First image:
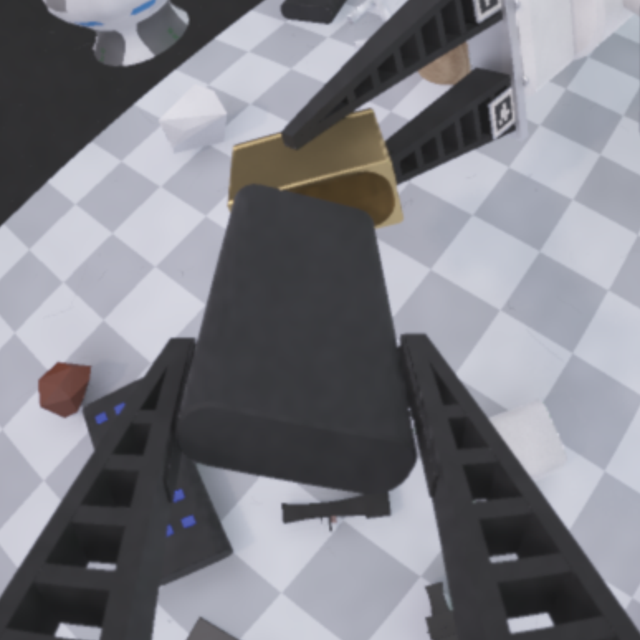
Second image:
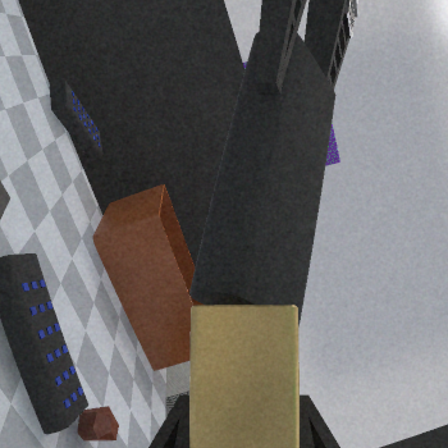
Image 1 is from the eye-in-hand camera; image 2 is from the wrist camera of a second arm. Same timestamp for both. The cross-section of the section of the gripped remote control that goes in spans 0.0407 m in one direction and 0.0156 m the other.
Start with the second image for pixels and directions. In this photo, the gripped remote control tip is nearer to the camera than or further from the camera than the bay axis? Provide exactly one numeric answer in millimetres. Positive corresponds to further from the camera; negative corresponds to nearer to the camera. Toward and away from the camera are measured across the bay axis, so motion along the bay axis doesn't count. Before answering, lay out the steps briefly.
The second image: leading end at (248, 317), bay at (244, 325)
The first image: leading end at (303, 220), bay at (317, 213)
Let g be the gap along the axis, d the offset away from the second image's camera, and s the offset to the right in the second image
s ≈ 1.0 mm
In the second image it looks 2.1 mm out along the axis: 0.98 g - 0.18 d = 2.1
In the first image it looks -4.2 mm across the axis (right is positive): -0.99 d - 0.17 s = -4.2
Solving: g = 2.9 mm, d = 4.1 mm
Answer: 4.1

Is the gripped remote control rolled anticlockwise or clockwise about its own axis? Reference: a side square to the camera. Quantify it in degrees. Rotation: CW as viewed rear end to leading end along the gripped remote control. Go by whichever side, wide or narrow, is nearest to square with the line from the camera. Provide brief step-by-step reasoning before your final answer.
Across its leading end, its midline runs from (225, 315) to (271, 318)
Square to the camera, that would run from (221, 312) to (274, 322)
So it's rolled about 33° clockwise
Answer: 33 degrees clockwise

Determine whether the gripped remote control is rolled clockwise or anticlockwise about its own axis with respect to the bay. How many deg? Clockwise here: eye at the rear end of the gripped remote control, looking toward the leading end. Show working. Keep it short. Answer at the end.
Across its leading end, its midline runs from (225, 315) to (271, 318)
Matched to the bay, that would run from (221, 312) to (274, 322)
So it's rolled about 31° clockwise
Answer: 31 degrees clockwise

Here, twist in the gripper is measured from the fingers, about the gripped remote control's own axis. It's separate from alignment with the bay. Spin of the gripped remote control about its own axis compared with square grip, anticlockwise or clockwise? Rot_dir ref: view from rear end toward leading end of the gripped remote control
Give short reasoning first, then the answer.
Across its leading end, its midline runs from (225, 315) to (271, 318)
Square in the fingers, that would run from (223, 313) to (273, 320)
So it's rolled about 15° clockwise
Answer: clockwise

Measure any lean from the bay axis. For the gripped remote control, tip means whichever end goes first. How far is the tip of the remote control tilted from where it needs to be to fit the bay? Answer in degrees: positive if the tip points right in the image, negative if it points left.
-11°
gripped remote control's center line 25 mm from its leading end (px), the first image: (302, 264)
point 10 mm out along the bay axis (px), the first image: (319, 234)
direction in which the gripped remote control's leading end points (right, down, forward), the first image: [0.01, -0.50, 0.86]
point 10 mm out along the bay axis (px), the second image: (244, 287)
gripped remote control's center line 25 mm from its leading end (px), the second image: (265, 231)
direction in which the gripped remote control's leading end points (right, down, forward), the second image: [-0.19, 0.97, -0.14]
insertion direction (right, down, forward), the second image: [0.00, 0.99, -0.14]
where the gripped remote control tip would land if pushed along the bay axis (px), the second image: (248, 328)
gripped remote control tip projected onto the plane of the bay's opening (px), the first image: (302, 213)
